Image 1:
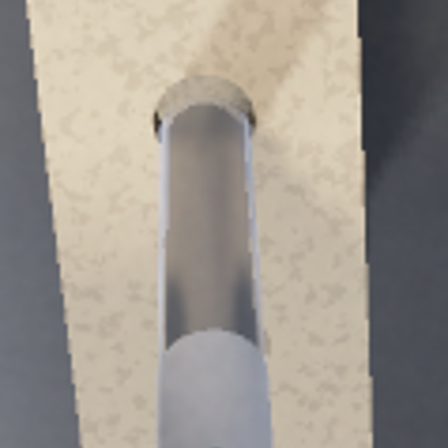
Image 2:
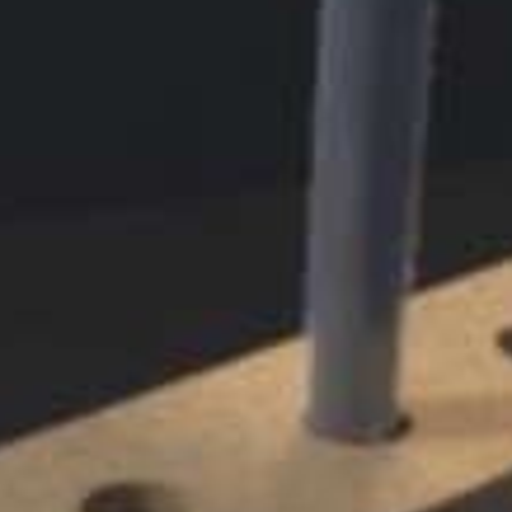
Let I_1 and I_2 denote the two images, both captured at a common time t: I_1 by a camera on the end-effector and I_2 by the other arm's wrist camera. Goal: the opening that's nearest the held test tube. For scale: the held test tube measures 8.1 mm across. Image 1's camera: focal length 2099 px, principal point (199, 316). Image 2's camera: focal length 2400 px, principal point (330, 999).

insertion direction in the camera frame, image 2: [-0.06, 0.78, 0.62]
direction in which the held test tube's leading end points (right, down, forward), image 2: [-0.06, 0.78, 0.62]
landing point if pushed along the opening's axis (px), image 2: (350, 423)
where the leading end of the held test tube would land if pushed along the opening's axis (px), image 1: (205, 129)
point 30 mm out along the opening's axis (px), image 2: (383, 41)
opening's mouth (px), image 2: (357, 420)
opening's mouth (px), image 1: (204, 120)
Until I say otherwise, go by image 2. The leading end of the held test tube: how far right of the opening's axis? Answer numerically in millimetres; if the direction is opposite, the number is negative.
-0.6
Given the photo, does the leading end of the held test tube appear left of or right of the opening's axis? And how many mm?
0.6 mm left
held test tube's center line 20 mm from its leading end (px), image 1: (208, 242)
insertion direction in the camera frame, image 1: [-0.01, -0.53, 0.85]
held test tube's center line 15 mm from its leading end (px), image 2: (362, 241)
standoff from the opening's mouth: 0.1 mm
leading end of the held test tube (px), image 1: (205, 130)
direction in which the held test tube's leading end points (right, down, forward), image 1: [-0.01, -0.53, 0.85]
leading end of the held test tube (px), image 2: (350, 421)
